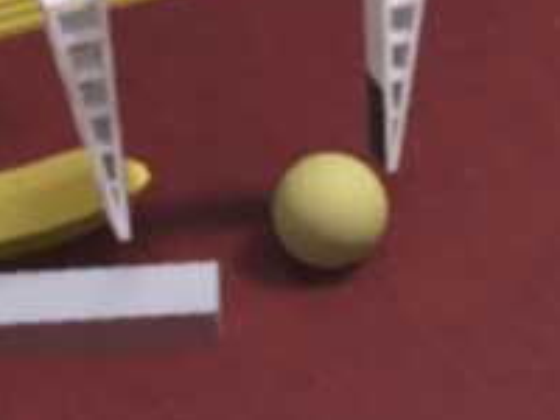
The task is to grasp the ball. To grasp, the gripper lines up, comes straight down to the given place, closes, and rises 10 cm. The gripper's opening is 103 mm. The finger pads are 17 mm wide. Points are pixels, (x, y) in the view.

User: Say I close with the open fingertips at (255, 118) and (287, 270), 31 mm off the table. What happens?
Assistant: It slips out as the fingers close.
